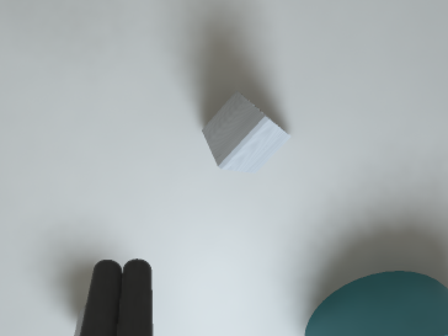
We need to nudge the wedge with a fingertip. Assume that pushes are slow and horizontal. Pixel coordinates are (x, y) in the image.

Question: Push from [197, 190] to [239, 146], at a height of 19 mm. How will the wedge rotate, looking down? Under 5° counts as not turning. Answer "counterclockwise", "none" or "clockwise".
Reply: none
